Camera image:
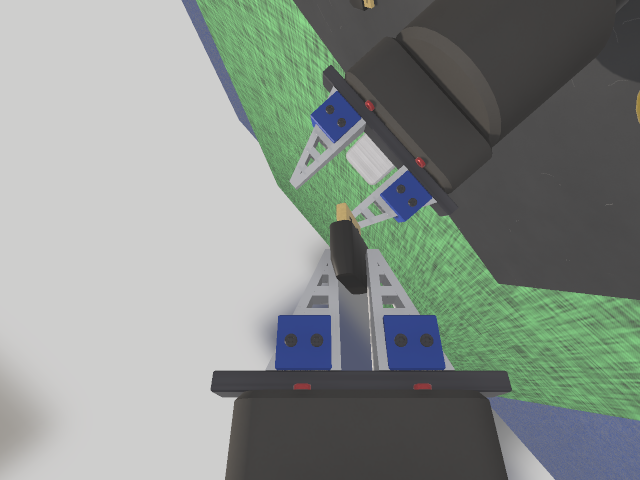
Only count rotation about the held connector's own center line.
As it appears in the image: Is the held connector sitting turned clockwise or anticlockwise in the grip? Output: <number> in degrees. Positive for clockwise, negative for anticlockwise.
-23

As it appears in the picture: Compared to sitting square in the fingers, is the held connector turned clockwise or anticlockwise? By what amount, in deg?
23 degrees anticlockwise

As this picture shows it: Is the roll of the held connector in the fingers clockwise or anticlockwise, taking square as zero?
Anticlockwise
